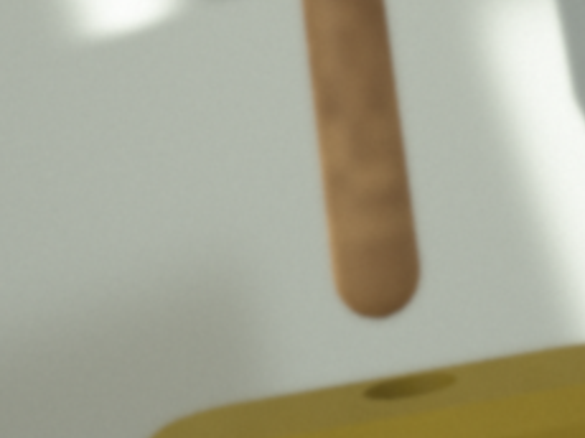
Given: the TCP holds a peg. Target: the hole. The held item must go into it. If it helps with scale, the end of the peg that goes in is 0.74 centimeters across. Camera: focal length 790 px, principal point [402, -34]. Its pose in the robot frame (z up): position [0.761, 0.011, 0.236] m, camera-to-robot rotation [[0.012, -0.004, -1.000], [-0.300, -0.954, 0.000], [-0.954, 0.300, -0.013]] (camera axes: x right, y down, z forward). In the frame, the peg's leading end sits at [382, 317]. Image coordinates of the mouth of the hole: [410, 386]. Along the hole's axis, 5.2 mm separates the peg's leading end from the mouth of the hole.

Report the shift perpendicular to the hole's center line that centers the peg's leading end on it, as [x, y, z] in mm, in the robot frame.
[0.3, -0.1, -1.5]
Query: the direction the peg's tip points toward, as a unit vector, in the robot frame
[0.21, -0.96, 0.16]
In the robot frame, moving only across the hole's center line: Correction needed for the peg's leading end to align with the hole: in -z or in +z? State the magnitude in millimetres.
-z, 1 mm
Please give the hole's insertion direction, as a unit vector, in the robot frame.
[0.28, -0.95, 0.14]
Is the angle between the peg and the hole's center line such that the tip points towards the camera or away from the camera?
away
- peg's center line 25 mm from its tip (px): [345, 15]
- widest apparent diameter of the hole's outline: 96 px
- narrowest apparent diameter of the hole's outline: 21 px
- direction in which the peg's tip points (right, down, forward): [0.14, 0.97, -0.21]
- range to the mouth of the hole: 7.1 cm
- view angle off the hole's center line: 79 deg
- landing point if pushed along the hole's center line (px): [391, 388]
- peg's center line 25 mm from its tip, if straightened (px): [343, 20]
